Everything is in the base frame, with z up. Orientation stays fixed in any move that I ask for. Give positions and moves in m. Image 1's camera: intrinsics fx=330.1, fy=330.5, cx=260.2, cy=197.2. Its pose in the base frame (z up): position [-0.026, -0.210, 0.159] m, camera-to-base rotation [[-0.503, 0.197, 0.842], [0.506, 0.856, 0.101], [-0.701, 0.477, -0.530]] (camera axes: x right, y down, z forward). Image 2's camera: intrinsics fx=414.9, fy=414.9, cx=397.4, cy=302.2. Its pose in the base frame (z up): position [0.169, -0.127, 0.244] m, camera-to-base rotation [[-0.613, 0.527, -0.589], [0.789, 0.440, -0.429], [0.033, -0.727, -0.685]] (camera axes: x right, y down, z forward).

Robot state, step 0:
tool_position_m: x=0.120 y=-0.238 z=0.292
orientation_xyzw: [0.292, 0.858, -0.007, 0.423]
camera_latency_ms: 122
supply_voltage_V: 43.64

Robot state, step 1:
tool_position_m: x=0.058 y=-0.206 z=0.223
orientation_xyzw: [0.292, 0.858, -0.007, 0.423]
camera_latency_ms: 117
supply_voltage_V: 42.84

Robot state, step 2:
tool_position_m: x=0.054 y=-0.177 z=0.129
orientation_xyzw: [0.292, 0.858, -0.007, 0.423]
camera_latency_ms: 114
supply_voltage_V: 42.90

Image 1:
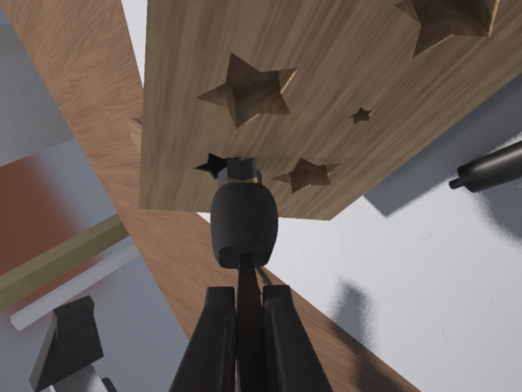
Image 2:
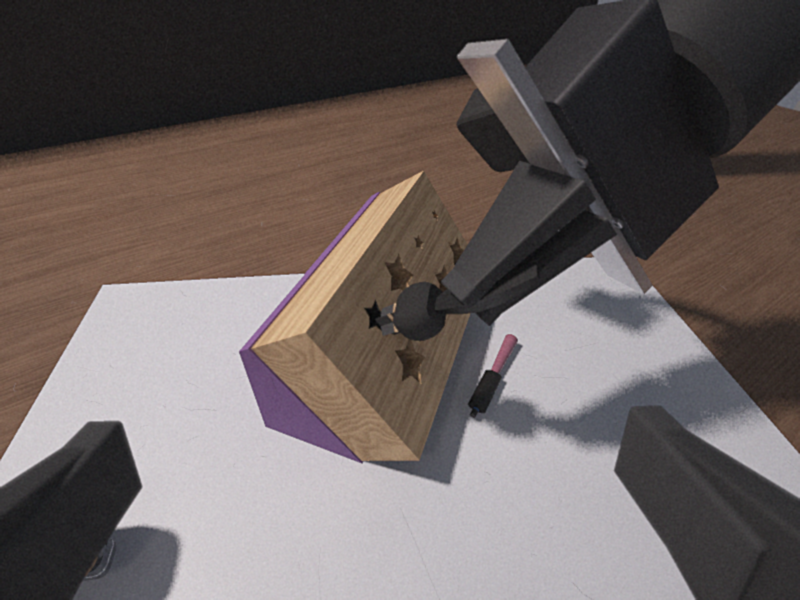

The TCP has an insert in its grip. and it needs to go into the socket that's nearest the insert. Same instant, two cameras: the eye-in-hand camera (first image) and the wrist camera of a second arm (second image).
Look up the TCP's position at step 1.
x=0.058 y=-0.206 z=0.223

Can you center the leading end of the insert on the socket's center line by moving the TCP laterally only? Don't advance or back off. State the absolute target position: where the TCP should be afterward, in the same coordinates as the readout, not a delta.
x=0.057 y=-0.180 z=0.134

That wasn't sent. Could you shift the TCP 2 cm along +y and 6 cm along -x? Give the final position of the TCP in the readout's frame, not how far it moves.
x=-0.006 y=-0.157 z=0.129
